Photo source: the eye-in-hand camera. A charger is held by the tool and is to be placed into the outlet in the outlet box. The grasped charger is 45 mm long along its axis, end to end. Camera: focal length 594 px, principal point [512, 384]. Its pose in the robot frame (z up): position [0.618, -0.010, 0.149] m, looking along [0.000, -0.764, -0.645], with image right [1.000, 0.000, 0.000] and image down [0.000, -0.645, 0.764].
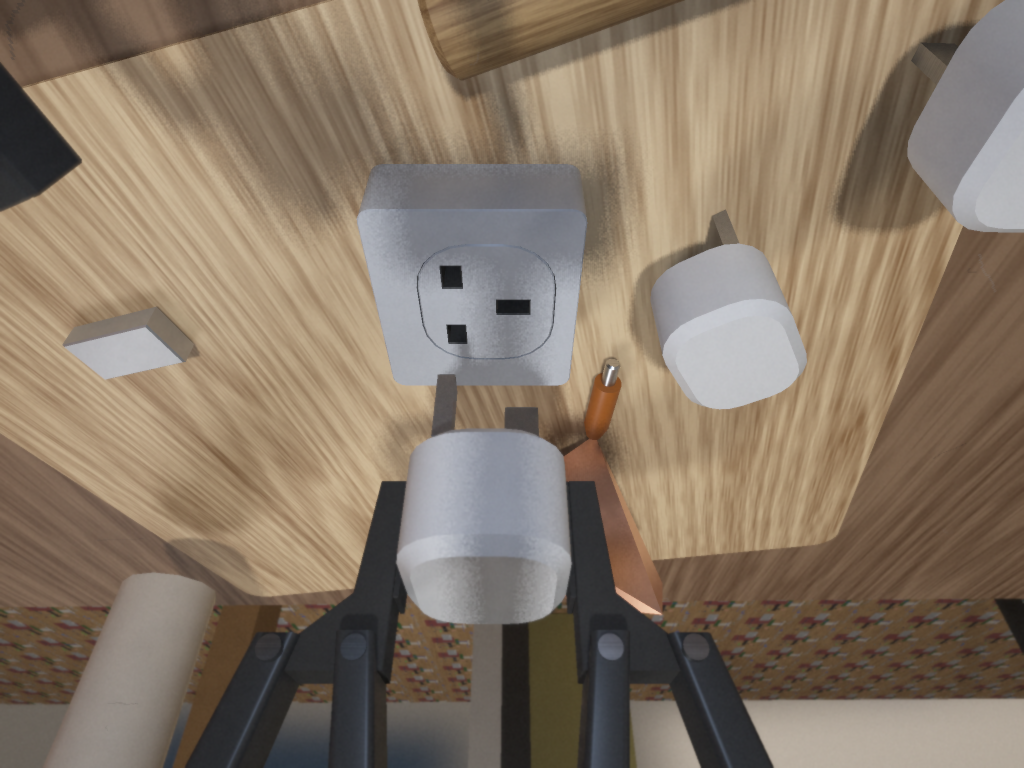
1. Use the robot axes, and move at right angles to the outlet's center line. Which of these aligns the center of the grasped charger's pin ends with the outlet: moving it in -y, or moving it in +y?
-y

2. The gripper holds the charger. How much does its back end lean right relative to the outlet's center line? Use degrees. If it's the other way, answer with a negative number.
0

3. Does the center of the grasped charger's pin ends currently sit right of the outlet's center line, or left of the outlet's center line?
right

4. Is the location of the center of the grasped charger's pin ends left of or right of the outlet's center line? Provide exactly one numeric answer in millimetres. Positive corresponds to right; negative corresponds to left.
1.8

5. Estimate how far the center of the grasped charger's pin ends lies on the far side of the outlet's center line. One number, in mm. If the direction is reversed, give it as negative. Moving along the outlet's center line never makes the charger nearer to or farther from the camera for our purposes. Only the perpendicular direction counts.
-1.8

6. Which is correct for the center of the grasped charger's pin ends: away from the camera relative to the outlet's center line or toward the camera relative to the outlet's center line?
toward

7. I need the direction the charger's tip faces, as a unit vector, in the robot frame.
[0.00, 0.00, -1.00]

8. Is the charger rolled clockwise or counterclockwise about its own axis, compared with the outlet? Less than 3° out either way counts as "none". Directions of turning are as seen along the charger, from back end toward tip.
none

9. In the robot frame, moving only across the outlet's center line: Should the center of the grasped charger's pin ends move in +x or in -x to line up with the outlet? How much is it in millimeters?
-x, 1.9 mm
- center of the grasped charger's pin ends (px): [490, 410]
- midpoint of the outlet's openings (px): [487, 307]
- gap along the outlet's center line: 39.0 mm
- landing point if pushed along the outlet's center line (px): [493, 302]
